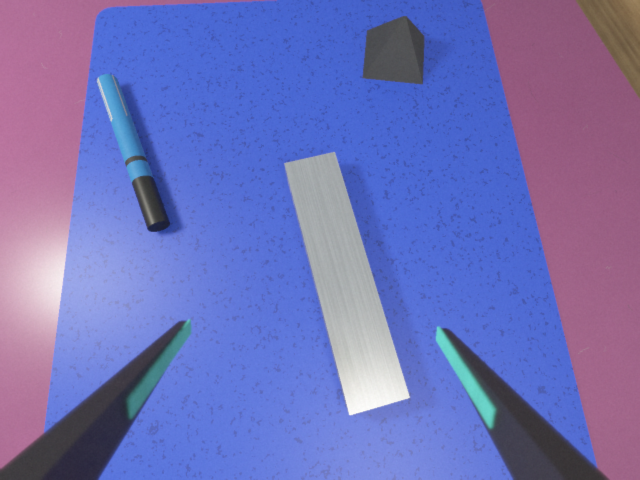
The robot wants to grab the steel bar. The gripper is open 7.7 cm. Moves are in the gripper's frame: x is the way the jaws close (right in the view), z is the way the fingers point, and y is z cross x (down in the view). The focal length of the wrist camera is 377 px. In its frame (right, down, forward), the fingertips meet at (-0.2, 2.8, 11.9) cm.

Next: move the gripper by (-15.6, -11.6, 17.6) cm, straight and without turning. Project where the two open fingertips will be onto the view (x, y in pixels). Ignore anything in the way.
(41, 50) and (153, 54)

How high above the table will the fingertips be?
5.9 cm

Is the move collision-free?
Yes

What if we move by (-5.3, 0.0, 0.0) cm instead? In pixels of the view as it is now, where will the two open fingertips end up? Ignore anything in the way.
(22, 321) and (268, 328)

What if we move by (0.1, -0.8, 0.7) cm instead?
(201, 294) and (436, 301)

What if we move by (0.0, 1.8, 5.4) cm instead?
(231, 308) and (397, 313)
